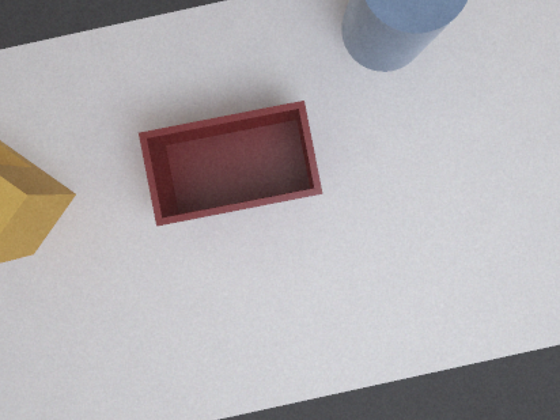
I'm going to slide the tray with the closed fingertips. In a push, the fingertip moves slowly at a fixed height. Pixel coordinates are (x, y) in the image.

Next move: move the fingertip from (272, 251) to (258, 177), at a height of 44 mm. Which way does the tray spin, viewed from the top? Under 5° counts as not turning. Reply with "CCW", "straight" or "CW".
CCW
